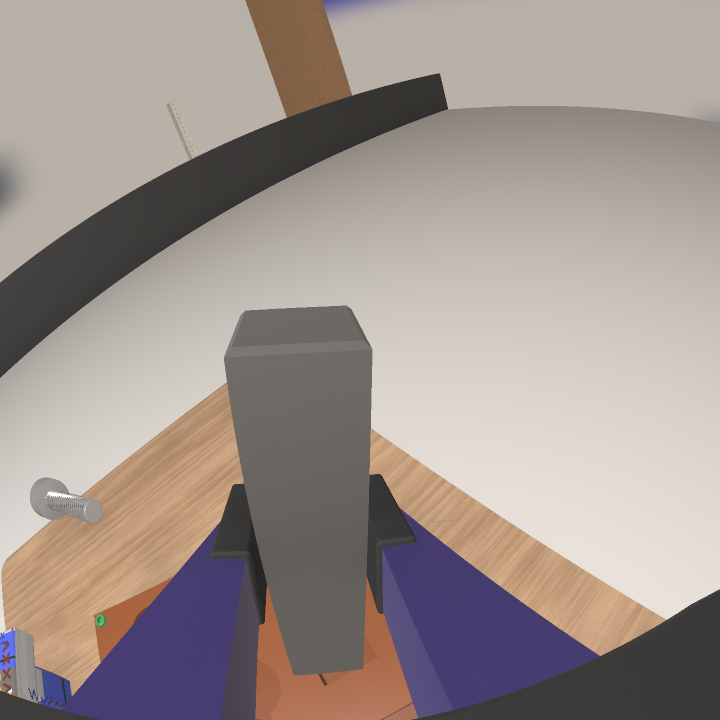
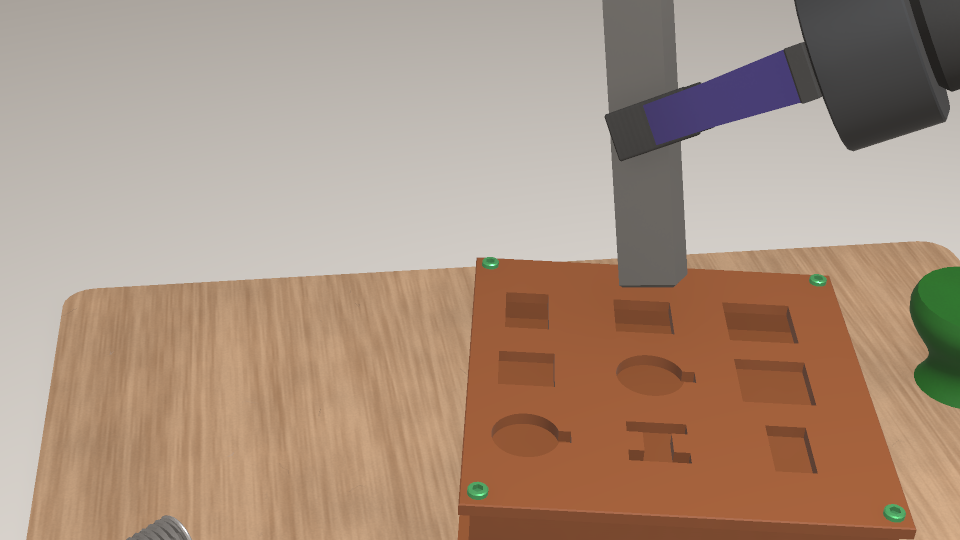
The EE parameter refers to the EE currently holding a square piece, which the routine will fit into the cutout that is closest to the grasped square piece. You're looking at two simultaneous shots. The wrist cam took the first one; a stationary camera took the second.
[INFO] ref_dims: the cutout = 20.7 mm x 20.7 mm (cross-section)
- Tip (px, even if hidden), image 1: [324, 646]
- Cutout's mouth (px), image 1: [337, 647]
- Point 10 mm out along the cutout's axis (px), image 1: [327, 642]
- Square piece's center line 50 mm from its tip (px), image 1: [313, 546]
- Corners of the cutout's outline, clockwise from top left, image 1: [299, 637], [349, 609], [378, 657], [324, 686]
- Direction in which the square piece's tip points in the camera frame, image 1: [-0.01, 0.92, 0.39]
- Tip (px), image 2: [653, 282]
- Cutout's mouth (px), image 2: [643, 316]
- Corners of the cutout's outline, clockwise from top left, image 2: [613, 299], [669, 302], [674, 334], [615, 331]
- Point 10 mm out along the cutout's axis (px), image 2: [646, 293]
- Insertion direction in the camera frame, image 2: [-0.04, 0.85, 0.53]
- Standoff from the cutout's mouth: 14.7 mm
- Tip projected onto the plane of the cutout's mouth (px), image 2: [649, 316]
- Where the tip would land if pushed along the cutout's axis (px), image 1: [339, 653]
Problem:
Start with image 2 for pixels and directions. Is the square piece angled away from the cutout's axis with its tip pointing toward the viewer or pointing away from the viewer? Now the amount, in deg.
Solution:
Toward, 21°
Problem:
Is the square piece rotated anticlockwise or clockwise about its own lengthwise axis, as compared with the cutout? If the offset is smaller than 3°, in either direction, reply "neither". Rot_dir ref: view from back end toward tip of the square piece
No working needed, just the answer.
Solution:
Clockwise
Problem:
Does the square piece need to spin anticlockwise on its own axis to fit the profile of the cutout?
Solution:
Yes
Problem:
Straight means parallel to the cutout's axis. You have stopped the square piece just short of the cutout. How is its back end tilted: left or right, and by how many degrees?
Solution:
Left, 10°
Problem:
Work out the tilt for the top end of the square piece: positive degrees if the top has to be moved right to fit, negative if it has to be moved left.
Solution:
+10°
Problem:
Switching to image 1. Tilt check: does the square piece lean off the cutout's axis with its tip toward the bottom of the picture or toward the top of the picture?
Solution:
Down
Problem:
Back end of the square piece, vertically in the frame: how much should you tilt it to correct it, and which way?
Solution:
17°, down
